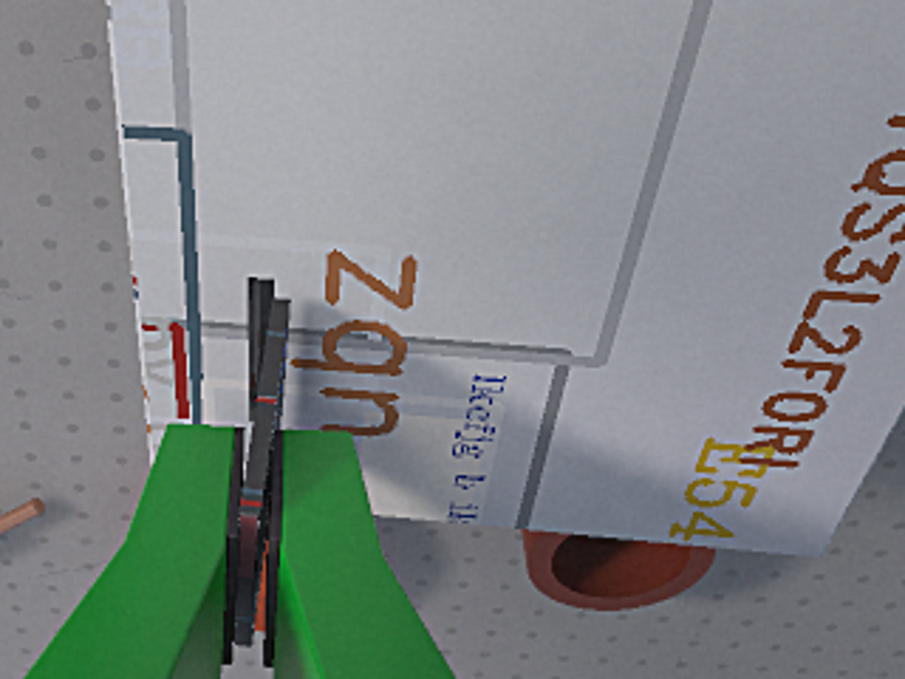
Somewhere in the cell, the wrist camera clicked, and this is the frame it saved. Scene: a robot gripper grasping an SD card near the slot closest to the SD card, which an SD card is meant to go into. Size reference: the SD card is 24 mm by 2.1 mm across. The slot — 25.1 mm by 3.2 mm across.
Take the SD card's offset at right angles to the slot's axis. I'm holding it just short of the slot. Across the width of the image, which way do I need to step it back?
To the left.

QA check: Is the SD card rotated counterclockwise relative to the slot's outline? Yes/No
No

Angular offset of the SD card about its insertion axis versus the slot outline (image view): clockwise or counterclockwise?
clockwise
